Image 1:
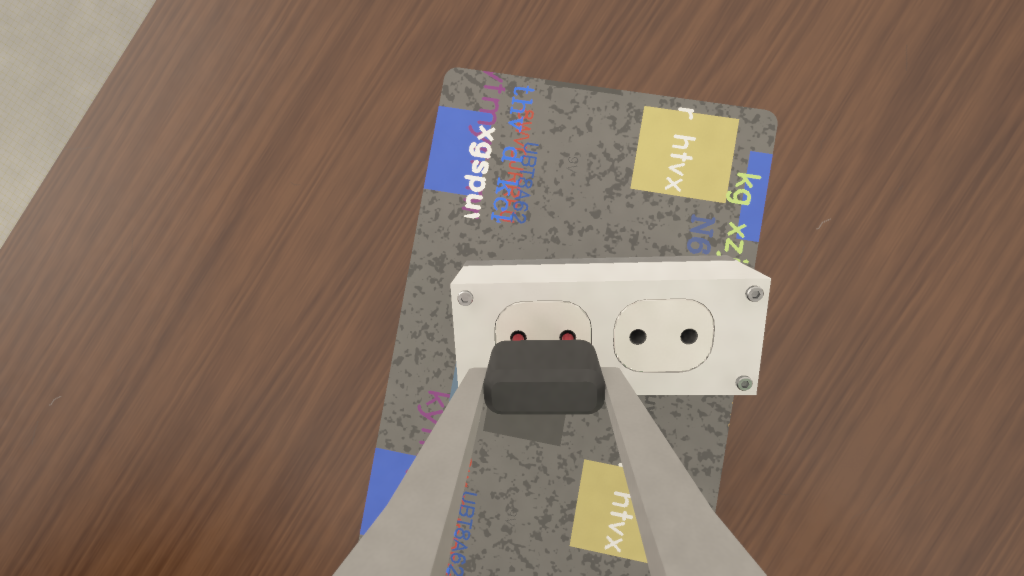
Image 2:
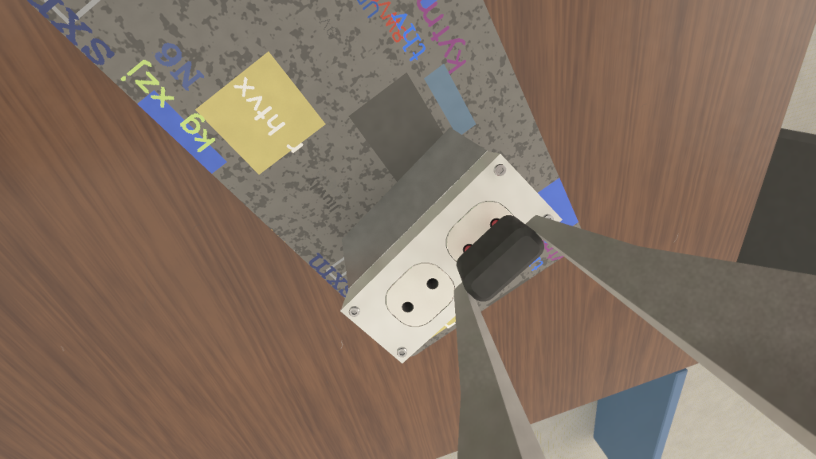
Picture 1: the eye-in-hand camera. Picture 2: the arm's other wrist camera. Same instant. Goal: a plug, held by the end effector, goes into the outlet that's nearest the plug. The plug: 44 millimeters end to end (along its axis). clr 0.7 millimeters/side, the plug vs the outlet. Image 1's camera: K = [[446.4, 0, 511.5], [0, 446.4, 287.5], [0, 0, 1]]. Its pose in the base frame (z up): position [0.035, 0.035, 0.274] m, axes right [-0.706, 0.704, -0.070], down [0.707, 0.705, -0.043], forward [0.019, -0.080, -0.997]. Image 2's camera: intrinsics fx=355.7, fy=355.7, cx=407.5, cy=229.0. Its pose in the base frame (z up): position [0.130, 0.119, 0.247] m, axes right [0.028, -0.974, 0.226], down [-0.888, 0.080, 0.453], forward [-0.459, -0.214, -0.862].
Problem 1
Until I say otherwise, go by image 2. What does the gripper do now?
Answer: It's lined up and straight, so slide it straight in.
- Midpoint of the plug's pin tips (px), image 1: (542, 338)
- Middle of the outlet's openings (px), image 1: (542, 337)
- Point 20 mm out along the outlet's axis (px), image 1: (543, 360)
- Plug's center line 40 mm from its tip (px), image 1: (543, 389)
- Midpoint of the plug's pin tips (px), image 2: (482, 236)
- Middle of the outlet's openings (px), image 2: (482, 237)
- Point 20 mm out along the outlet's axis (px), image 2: (491, 248)
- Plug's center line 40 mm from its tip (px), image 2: (502, 264)
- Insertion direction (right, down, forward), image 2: [0.00, -0.25, 0.97]
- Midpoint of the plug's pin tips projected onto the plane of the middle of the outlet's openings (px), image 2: (482, 236)
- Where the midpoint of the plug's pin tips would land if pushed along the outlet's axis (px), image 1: (542, 338)
